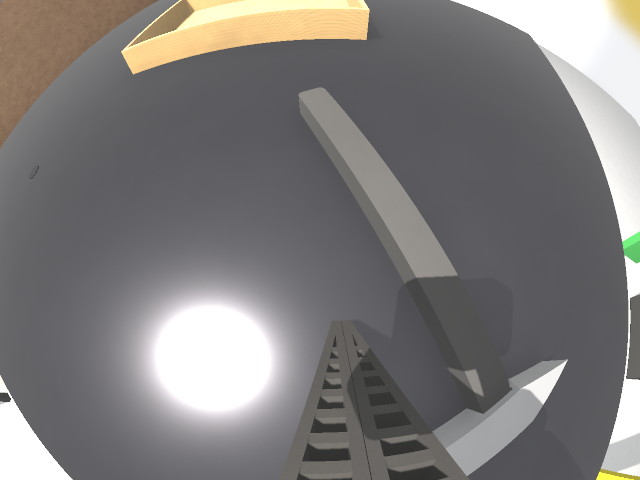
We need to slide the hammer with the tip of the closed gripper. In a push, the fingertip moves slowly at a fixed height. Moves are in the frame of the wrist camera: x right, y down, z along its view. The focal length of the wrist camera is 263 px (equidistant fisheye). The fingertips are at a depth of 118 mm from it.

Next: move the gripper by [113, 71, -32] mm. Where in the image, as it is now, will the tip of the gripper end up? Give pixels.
[531, 431]

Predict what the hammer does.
It slides, and turns counterclockwise by about 30° (seen from above).
